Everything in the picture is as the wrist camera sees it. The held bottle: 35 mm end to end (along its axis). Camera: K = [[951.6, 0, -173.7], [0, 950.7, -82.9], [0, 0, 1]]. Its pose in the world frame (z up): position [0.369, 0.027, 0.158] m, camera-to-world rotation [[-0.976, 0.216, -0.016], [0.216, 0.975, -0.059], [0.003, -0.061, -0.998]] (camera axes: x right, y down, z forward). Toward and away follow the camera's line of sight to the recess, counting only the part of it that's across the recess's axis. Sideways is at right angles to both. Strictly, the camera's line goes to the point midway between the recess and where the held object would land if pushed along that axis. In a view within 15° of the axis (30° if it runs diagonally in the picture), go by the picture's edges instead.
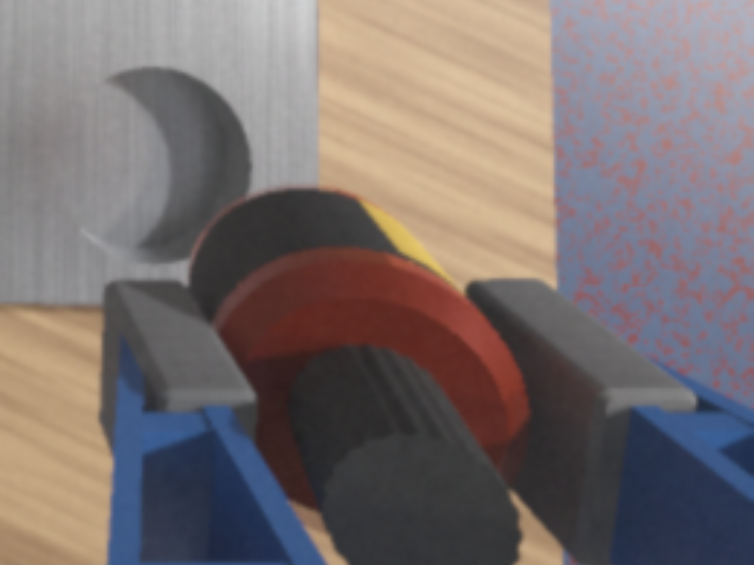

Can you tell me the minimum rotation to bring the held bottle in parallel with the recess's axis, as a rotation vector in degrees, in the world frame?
[1, -17, 0]
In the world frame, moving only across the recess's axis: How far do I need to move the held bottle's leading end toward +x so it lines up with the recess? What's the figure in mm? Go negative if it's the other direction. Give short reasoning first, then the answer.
Move toward the bottom of the picture ≈ -3.1 mm, along [0.69, 0.72, 0.00]
Move further from the camera ≈ -3.1 mm, along [-0.72, 0.69, 0.00]
x: -3.1 × 0.69 + -3.1 × -0.72 = 0.1 mm
=> +0.1
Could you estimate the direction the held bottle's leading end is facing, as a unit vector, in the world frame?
[-0.30, -0.02, -0.95]
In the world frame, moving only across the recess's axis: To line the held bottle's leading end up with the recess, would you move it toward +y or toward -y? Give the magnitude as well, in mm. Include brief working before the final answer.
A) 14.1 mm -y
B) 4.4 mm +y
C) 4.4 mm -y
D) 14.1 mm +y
Move toward the bottom of the picture ≈ -3.1 mm, along [0.69, 0.72, 0.00]
Move further from the camera ≈ -3.1 mm, along [-0.72, 0.69, 0.00]
y: -3.1 × 0.72 + -3.1 × 0.69 = -4.4 mm
=> C
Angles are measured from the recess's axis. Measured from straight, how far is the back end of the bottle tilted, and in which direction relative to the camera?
12°, toward the camera
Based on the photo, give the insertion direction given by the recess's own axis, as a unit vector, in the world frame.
[0.00, 0.00, -1.00]
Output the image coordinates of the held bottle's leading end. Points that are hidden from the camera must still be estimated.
(304, 288)
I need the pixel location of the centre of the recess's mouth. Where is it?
(154, 165)
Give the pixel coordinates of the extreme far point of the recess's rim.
(238, 216)
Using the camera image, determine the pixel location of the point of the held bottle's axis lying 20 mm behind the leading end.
(356, 393)
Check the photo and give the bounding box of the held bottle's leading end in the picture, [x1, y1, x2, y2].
[207, 198, 407, 379]
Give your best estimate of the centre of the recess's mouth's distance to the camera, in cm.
14.3 cm
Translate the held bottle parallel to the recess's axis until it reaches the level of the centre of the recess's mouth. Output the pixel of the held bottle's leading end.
(162, 196)
